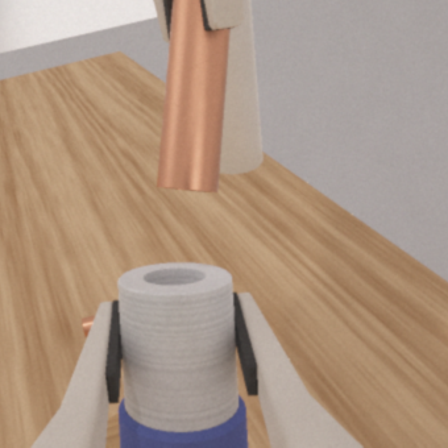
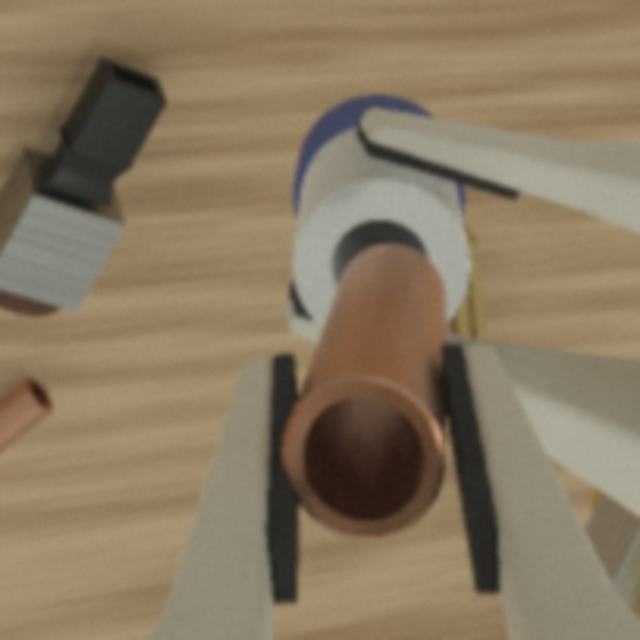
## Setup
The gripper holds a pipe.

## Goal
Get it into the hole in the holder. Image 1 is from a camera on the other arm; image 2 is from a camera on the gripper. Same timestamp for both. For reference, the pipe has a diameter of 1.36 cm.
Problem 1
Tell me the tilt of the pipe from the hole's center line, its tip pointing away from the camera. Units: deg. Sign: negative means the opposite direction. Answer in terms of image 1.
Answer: -8
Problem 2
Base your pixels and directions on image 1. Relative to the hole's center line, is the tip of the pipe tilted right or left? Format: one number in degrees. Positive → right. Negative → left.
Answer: -8
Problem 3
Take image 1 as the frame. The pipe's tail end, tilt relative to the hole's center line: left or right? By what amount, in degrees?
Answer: right, 8 deg
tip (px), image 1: (187, 189)
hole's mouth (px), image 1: (174, 276)
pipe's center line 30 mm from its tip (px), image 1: (198, 57)
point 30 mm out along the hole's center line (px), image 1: (166, 140)
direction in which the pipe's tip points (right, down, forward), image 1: [-0.09, 0.99, -0.12]
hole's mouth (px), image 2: (380, 266)
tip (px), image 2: (392, 298)
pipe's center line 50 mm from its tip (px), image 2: (367, 434)
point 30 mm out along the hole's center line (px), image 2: (383, 367)
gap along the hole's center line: 18.9 mm
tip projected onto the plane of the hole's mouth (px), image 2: (389, 241)
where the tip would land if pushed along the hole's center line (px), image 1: (191, 275)
